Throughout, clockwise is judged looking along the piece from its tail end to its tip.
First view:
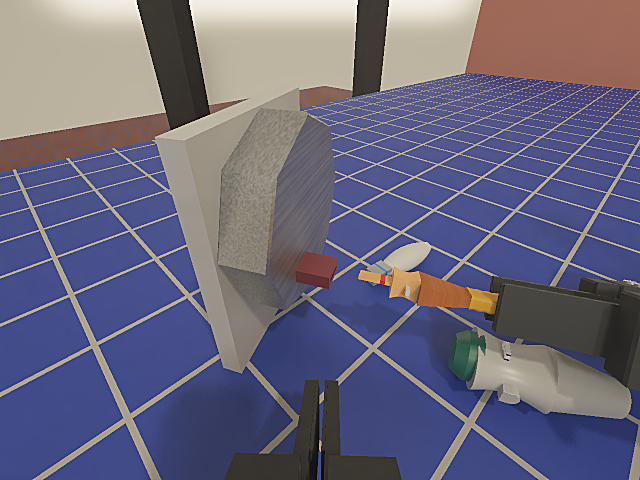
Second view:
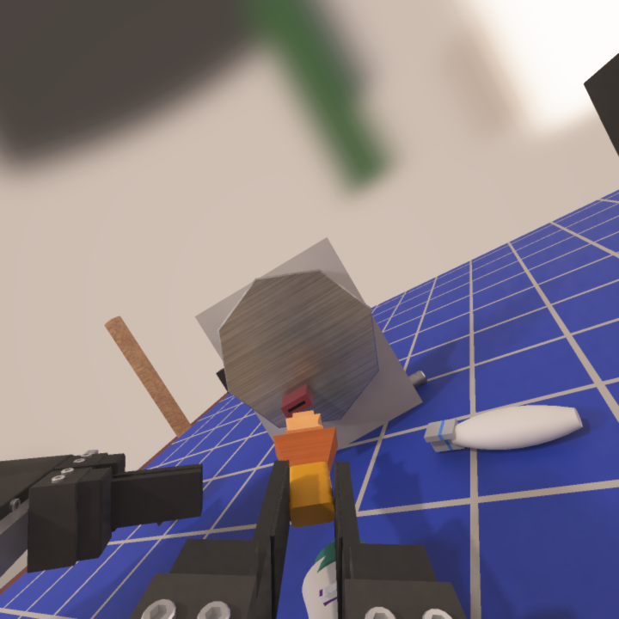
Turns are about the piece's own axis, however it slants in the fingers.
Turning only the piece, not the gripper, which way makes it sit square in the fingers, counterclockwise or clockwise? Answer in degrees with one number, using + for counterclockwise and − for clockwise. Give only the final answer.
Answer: -7
